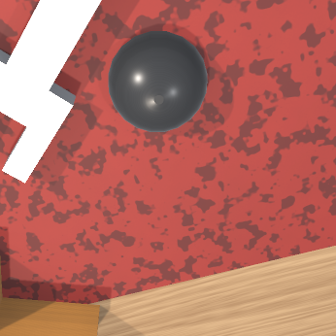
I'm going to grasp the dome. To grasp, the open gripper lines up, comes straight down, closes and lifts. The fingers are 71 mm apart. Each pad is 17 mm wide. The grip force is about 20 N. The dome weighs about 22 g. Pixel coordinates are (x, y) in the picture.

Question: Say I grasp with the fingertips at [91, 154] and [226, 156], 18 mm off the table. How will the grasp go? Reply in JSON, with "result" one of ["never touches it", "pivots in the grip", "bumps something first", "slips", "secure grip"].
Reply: {"result": "never touches it"}
